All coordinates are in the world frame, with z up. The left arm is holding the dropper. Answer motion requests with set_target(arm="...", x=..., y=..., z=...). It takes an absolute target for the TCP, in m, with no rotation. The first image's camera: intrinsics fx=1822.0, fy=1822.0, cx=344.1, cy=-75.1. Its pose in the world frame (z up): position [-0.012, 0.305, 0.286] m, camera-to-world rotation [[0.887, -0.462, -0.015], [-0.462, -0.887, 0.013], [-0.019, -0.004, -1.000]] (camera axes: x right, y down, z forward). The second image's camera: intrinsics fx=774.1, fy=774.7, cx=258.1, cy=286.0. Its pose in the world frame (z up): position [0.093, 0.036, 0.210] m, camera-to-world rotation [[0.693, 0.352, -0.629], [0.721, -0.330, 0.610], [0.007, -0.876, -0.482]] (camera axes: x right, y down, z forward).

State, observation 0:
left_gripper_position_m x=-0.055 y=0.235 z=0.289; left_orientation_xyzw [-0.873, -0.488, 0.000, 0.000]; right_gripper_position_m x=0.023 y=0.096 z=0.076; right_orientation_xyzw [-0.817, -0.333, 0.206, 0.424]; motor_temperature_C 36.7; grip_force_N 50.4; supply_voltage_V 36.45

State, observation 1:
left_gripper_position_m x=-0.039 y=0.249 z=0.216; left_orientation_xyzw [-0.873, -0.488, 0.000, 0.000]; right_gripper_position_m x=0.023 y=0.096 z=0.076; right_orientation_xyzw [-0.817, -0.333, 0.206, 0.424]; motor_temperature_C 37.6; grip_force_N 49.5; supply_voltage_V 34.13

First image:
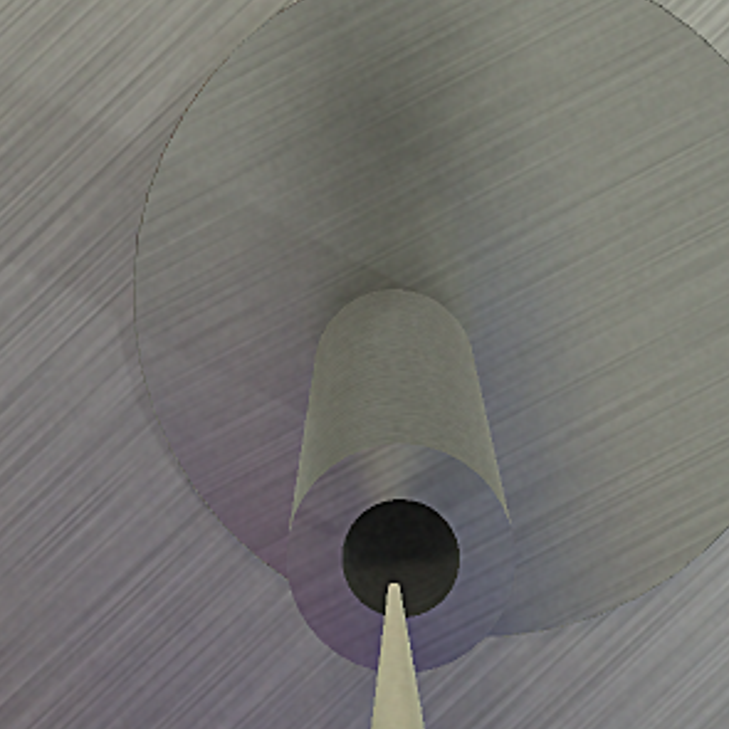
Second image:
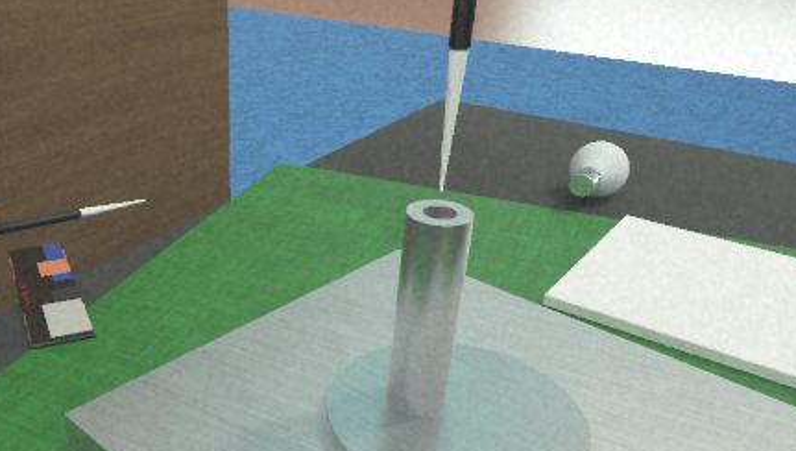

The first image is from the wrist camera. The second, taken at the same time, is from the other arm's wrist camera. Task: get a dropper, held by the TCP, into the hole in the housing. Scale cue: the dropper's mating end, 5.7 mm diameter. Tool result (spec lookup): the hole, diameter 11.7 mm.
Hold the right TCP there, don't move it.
set_target(arm="right", x=0.023, y=0.096, z=0.076)
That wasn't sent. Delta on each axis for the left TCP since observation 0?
x=0.016 y=0.014 z=-0.073
